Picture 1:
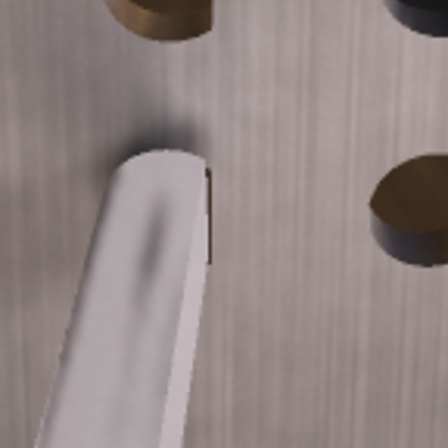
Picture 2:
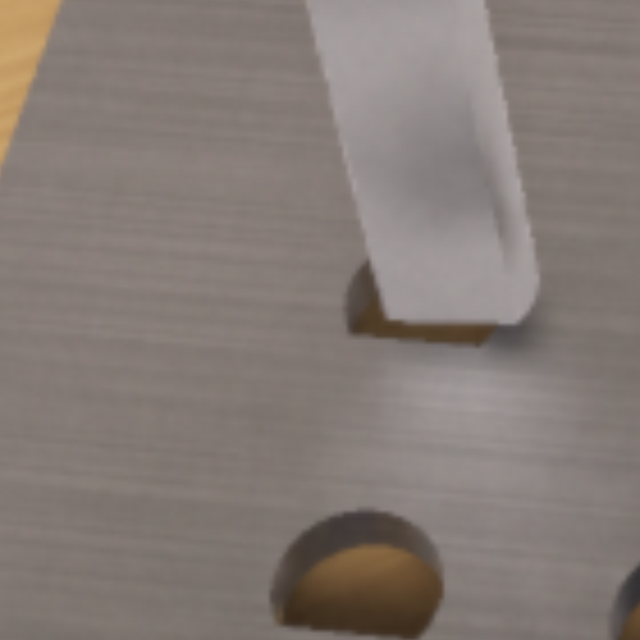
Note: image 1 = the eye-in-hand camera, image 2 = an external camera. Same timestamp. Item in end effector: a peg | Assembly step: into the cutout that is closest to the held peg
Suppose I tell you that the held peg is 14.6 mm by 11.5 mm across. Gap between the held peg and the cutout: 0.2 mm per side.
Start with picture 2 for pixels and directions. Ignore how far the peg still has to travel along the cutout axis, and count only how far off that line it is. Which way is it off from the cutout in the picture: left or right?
Right

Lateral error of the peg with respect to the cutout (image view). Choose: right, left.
Right

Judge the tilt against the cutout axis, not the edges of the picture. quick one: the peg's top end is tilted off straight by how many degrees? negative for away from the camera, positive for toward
-5.8°

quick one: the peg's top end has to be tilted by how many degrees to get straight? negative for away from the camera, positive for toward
+5.8°

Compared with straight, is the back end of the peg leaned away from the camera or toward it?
Away from the camera

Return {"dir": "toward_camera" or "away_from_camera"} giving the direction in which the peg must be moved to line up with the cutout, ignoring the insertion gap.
{"dir": "away_from_camera"}

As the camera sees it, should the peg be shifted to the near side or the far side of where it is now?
the far side

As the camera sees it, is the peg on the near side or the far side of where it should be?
the near side
